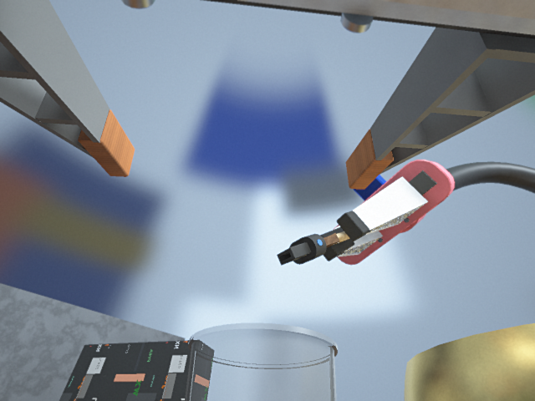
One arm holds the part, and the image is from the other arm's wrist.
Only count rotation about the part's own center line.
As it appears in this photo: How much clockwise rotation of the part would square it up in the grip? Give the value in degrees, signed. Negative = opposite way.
-13
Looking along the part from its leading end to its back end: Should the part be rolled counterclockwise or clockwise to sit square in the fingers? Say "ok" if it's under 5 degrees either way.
counterclockwise
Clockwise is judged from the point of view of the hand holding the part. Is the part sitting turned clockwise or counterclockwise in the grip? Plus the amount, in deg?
counterclockwise, 13 degrees
